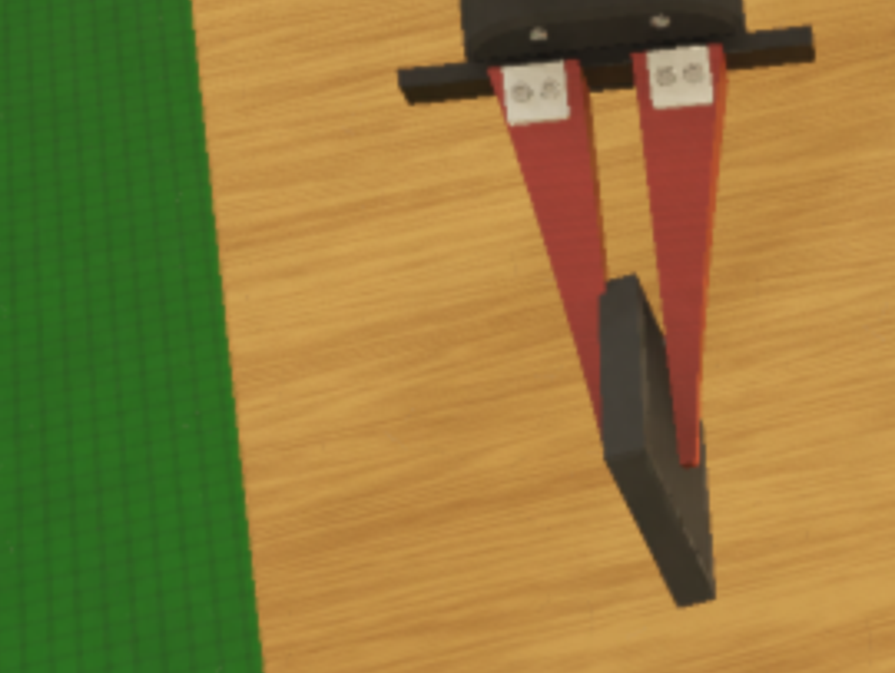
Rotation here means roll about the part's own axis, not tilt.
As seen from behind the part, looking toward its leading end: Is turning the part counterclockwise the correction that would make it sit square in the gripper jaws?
Yes
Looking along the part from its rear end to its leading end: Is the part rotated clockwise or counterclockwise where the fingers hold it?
Clockwise
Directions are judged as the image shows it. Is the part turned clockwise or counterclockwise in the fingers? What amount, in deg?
10° counterclockwise
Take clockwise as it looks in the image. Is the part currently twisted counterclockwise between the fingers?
Yes
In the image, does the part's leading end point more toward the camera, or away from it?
Toward
